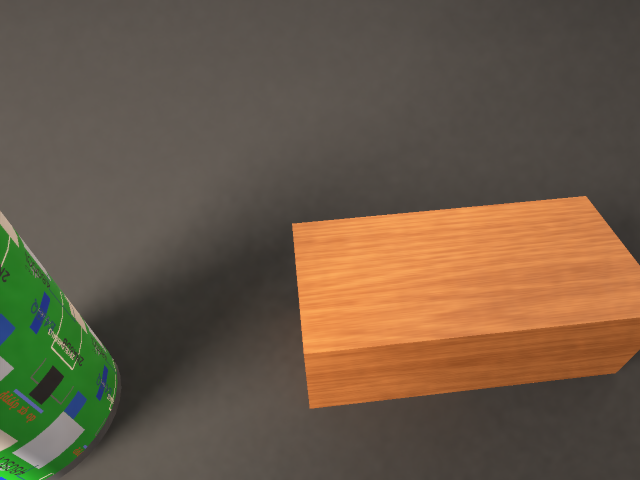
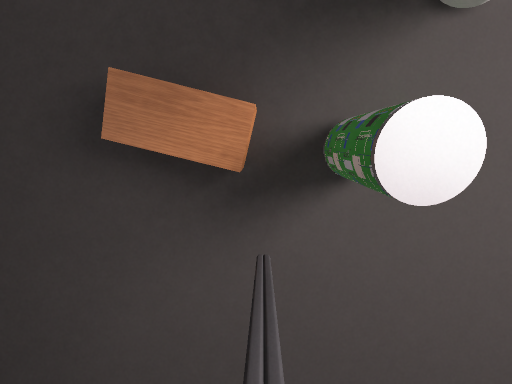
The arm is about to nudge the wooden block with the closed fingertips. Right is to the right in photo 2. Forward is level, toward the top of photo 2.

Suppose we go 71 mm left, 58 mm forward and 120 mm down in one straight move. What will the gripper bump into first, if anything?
The wooden block
